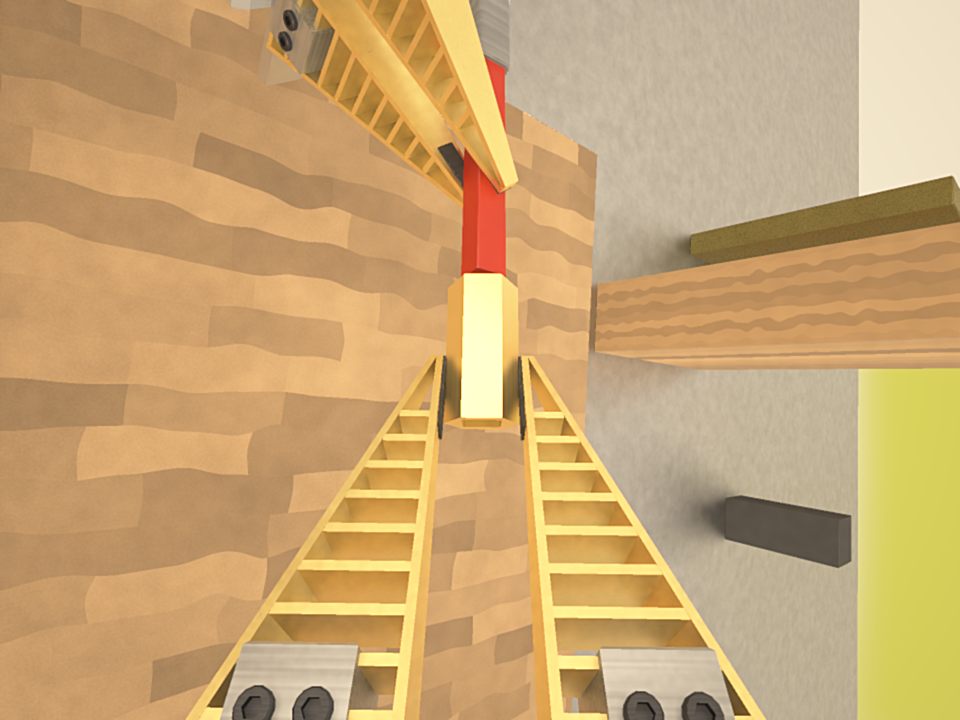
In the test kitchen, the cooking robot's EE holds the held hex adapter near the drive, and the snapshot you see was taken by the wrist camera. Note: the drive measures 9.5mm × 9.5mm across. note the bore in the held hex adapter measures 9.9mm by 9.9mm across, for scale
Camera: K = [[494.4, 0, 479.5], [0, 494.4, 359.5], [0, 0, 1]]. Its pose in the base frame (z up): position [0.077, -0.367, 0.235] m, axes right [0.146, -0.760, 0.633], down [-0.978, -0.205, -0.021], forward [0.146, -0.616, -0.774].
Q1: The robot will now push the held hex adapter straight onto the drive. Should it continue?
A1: Not yet. Turn the held hex adapter 31° clockwise, as seen from its tail end. Then guide it straight on.

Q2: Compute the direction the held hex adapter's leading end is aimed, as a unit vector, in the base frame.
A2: [0.98, 0.00, -0.21]

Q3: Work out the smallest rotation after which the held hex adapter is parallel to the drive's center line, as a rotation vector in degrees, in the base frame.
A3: [0, 0, 0]

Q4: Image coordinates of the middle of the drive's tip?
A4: (483, 278)

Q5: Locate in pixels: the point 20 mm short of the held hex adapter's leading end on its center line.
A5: (482, 356)

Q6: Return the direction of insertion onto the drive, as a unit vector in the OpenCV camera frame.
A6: [0.01, -0.95, 0.30]

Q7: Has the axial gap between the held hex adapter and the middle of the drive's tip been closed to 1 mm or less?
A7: No

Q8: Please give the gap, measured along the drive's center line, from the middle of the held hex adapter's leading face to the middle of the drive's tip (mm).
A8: 2.6

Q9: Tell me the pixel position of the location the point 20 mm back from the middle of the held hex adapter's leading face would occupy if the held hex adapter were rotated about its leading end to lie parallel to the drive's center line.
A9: (482, 356)

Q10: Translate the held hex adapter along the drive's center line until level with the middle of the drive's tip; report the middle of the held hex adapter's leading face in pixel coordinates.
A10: (483, 278)
